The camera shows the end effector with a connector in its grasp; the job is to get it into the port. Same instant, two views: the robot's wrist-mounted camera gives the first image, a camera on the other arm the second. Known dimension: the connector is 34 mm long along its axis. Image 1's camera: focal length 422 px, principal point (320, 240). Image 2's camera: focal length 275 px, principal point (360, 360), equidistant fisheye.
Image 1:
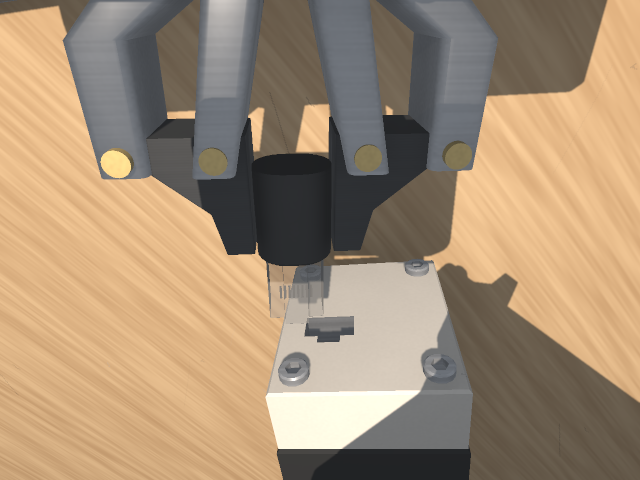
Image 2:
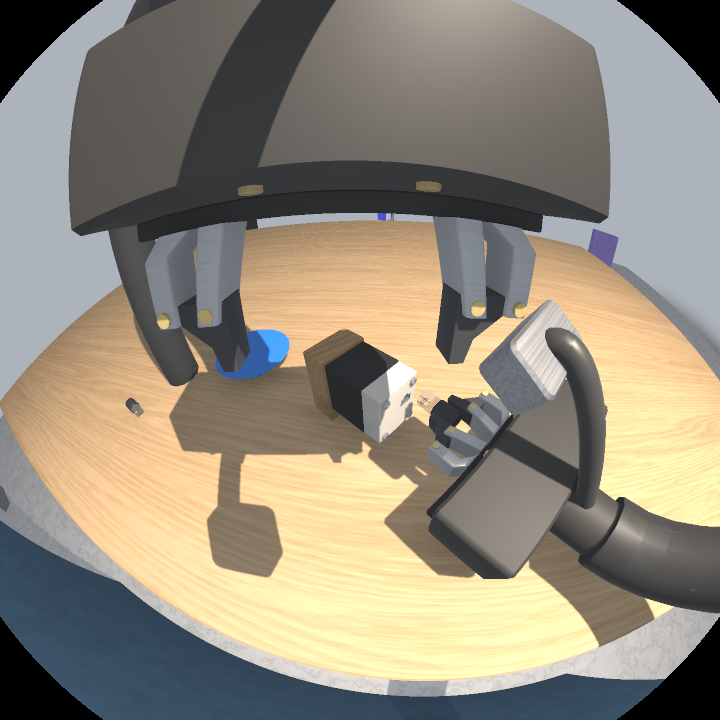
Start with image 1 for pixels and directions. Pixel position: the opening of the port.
(329, 326)
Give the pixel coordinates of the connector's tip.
(296, 308)
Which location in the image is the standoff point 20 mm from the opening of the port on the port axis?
(320, 257)
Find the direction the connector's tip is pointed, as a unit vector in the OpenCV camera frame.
[0.00, 0.87, 0.49]
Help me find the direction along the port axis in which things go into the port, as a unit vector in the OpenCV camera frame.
[0.11, 0.87, 0.47]
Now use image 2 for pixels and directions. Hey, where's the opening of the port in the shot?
(405, 399)
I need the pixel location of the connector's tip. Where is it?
(421, 396)
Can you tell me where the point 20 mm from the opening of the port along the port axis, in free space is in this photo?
(426, 412)
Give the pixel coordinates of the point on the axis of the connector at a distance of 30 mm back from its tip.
(452, 419)
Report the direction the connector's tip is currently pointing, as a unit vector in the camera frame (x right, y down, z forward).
[-0.63, -0.47, 0.62]
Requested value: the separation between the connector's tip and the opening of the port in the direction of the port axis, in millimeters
10.5 mm
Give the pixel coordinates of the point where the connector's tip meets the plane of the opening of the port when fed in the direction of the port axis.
(410, 390)
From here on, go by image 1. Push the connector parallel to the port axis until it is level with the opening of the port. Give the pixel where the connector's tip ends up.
(302, 343)
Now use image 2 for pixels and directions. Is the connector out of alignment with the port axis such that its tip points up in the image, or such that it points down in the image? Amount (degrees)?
up, 5°
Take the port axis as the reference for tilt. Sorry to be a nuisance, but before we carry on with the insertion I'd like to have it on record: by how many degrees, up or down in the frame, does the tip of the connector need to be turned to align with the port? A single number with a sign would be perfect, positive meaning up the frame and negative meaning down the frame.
-5°
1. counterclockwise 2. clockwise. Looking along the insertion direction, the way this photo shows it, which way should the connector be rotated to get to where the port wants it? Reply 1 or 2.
2
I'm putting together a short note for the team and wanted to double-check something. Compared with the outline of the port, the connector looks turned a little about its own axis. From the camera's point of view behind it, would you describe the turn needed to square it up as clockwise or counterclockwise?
Clockwise
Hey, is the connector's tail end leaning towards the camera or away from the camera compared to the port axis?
towards
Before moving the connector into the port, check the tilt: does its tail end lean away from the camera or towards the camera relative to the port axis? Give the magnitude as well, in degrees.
towards, 4°
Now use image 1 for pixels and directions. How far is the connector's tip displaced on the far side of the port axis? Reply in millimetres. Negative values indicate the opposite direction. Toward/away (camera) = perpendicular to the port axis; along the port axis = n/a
-4.6
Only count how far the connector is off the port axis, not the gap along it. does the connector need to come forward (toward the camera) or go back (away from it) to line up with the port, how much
back, 4.6 mm
